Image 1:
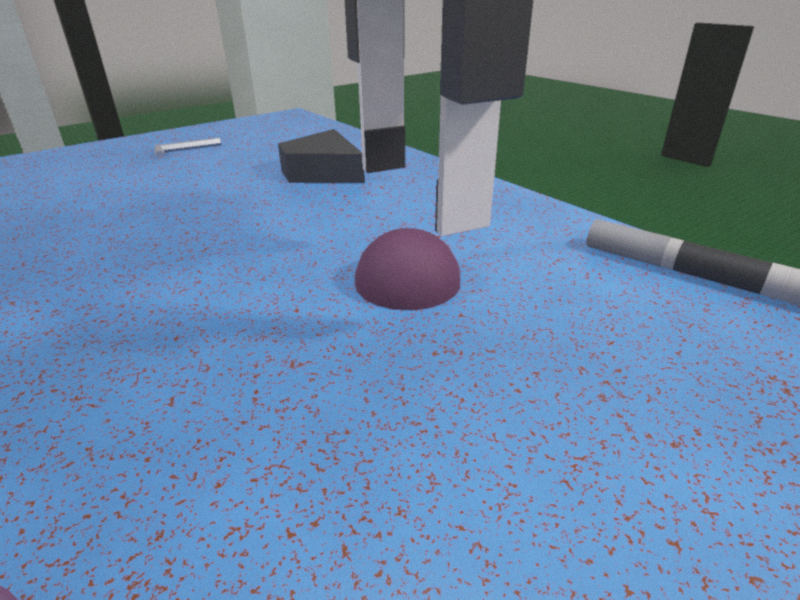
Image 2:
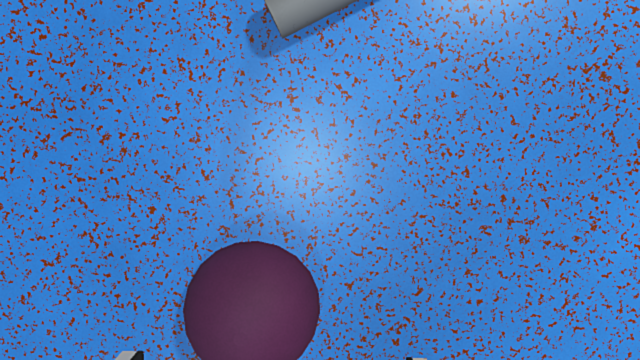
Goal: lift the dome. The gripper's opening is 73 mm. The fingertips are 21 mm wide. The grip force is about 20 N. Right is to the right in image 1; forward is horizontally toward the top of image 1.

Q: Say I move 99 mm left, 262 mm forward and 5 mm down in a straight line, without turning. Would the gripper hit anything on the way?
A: No
